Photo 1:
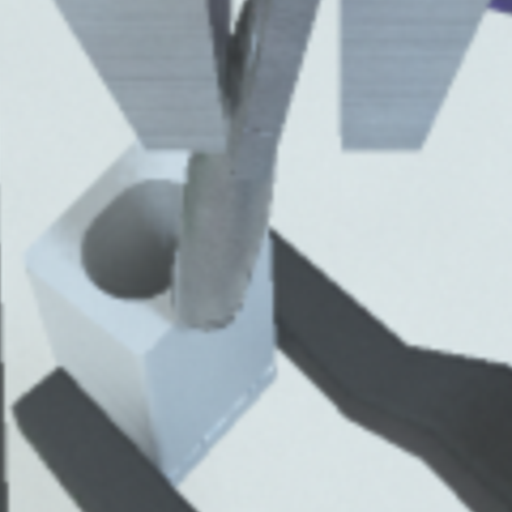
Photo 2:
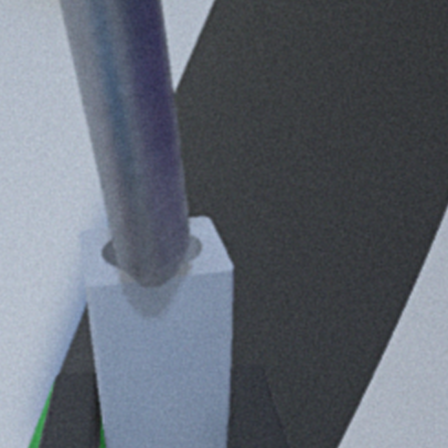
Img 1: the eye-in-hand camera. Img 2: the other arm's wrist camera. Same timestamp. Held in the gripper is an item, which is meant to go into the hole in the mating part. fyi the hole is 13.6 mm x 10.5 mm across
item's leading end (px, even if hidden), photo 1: x=207, y=288
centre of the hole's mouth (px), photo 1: x=146, y=239
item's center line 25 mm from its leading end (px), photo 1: x=220, y=229
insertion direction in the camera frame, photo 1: [-0.07, 0.39, 0.92]
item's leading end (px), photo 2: x=157, y=272
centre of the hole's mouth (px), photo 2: x=152, y=248
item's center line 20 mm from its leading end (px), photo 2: x=135, y=135
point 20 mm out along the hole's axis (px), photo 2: x=142, y=105
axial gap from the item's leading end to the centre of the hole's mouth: 1.1 mm
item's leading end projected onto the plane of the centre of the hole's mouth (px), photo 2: x=158, y=280
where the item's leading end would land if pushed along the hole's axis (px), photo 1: x=207, y=292
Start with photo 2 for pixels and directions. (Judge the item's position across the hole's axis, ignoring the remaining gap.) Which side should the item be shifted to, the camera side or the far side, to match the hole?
The far side, 8.1 mm.
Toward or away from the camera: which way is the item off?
Toward the camera
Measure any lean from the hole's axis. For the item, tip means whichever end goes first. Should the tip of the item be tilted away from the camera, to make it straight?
No
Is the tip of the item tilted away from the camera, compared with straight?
Yes
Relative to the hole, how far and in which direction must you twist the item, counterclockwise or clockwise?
Twist it 36.2° clockwise.
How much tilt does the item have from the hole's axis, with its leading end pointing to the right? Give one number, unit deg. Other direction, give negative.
4.1
